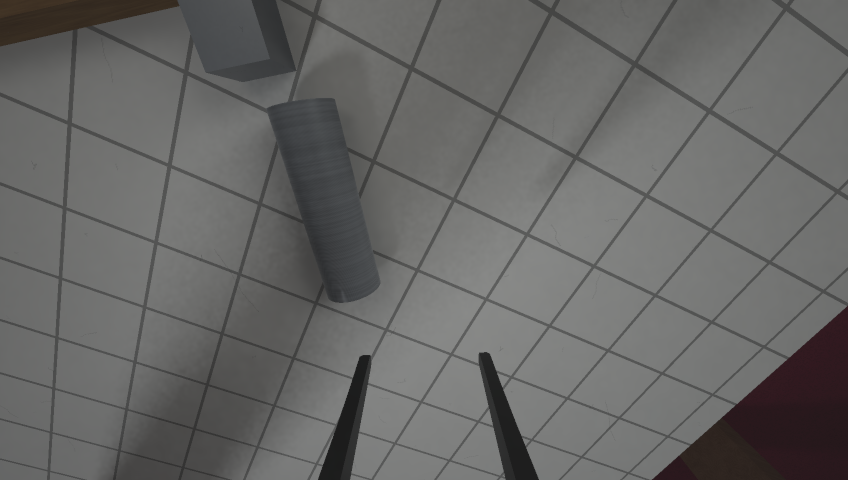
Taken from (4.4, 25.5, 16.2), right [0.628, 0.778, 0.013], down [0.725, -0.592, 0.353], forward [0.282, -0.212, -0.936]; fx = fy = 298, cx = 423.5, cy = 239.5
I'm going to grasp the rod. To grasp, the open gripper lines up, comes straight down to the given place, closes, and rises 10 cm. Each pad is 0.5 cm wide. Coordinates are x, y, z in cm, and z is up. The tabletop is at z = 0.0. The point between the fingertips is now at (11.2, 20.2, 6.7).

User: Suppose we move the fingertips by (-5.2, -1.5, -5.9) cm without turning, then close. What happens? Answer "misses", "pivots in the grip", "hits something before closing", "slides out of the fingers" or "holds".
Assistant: holds
